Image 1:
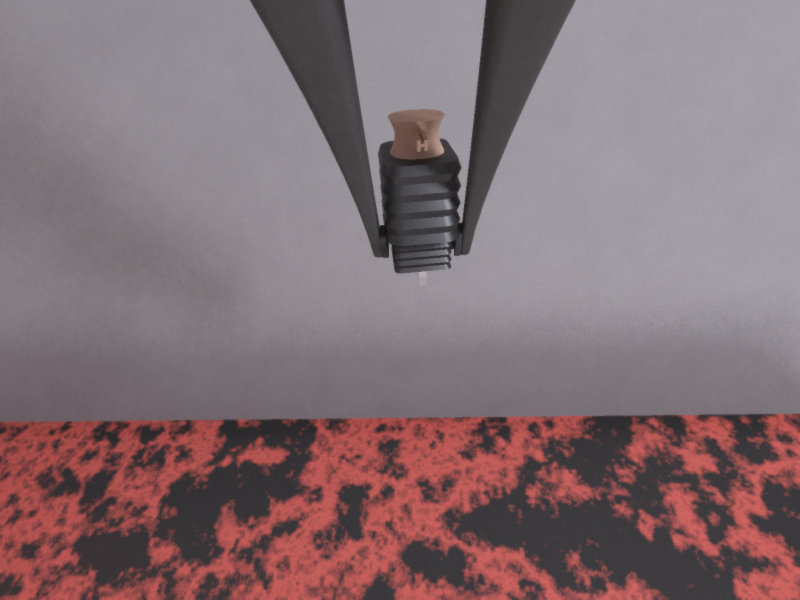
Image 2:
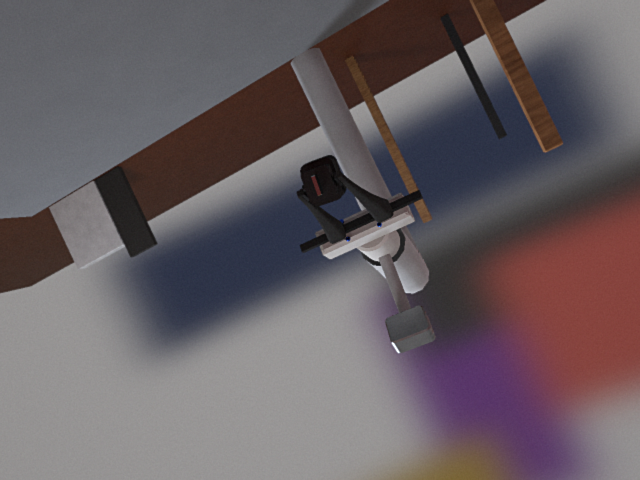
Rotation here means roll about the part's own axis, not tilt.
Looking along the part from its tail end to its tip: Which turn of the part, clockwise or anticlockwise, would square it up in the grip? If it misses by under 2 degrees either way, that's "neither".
clockwise
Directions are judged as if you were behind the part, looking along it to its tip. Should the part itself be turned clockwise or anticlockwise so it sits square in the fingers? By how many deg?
7 degrees clockwise
